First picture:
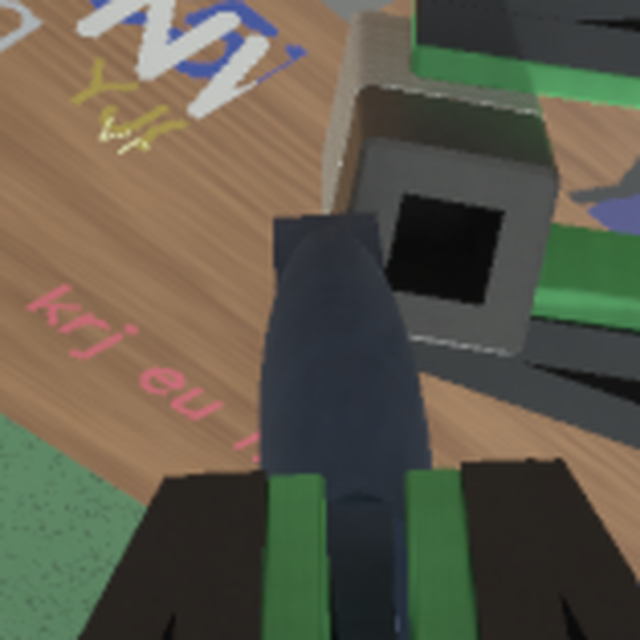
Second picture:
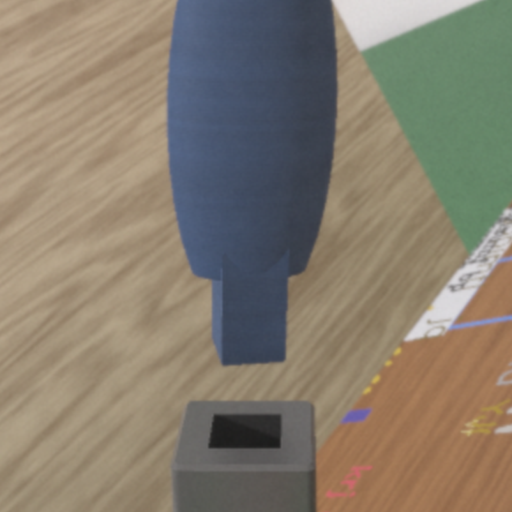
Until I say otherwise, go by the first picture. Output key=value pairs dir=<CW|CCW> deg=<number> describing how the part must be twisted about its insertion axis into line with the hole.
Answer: dir=CW deg=13
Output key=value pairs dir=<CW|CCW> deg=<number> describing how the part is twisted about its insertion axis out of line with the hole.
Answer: dir=CCW deg=13
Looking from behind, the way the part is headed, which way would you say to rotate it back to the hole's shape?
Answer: Clockwise.
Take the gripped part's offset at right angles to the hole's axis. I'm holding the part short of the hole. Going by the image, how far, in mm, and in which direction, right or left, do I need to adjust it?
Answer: 6.8 mm, right
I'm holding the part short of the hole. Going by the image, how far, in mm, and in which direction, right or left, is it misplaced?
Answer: 6.8 mm, left
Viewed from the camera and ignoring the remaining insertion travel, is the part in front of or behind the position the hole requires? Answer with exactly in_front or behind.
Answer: in_front
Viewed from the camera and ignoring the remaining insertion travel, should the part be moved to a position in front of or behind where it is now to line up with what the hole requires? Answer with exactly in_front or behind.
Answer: behind
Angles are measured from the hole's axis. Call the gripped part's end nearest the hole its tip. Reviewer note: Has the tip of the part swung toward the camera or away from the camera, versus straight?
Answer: The tip has swung 2° away from the camera.
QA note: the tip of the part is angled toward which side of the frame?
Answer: Left
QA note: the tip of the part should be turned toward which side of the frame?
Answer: Right
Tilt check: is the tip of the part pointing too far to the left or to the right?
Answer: left
